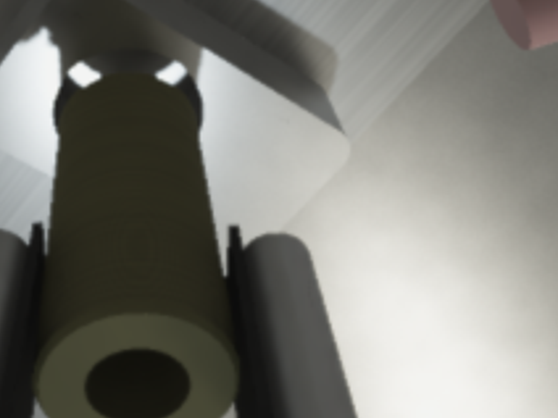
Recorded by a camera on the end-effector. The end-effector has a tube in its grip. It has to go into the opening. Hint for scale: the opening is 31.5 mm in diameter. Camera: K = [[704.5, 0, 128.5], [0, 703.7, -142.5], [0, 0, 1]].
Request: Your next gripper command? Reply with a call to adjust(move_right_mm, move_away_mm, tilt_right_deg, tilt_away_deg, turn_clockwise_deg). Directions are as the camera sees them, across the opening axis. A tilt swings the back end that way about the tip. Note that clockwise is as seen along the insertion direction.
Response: adjust(0.1, -0.7, 0, 0, 0)
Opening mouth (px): (128, 114)
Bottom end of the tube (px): (128, 131)
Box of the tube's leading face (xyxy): [58, 71, 197, 186]
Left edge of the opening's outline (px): (51, 117)
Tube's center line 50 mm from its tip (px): (137, 386)
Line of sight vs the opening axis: 38°
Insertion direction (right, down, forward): [-0.02, -0.31, 0.95]
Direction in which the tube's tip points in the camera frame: [-0.03, -0.31, 0.95]
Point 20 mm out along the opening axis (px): (130, 188)
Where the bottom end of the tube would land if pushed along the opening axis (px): (127, 117)
